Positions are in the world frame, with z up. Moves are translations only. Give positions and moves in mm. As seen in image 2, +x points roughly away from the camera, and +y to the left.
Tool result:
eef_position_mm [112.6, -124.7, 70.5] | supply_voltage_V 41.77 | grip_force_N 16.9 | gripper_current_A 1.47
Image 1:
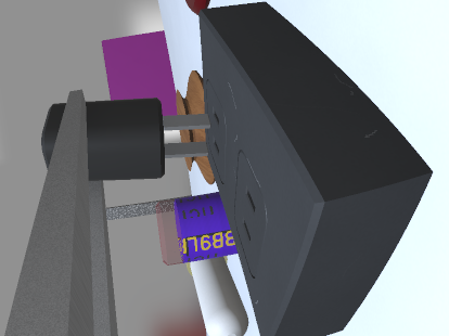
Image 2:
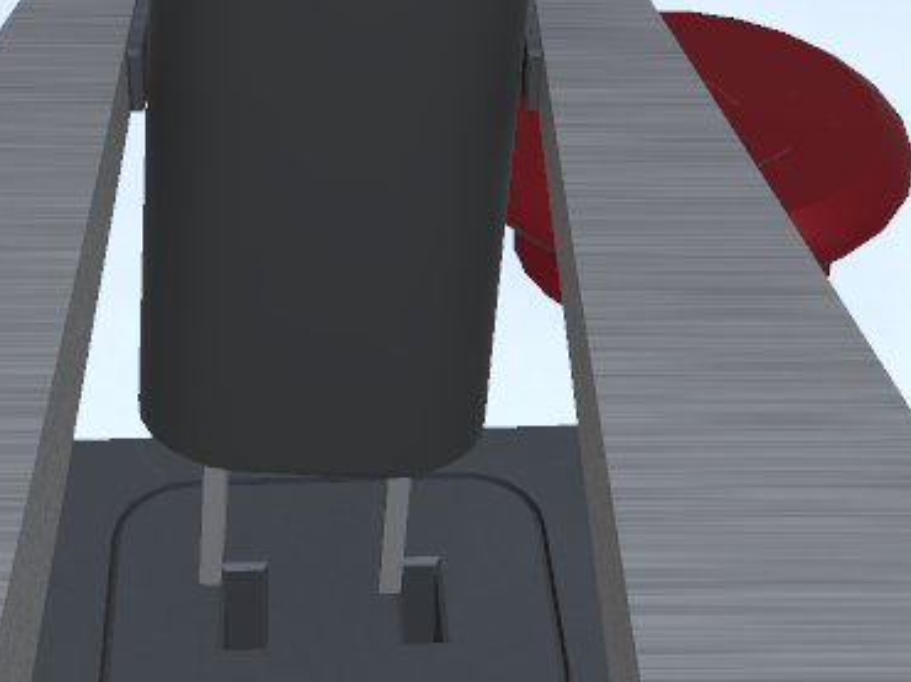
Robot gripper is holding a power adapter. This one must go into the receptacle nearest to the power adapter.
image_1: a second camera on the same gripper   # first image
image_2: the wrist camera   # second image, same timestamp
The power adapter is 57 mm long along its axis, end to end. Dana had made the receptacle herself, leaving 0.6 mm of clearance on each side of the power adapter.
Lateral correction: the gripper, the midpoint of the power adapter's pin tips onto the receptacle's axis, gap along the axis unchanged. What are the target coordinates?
[110.9, -126.9, 70.5]
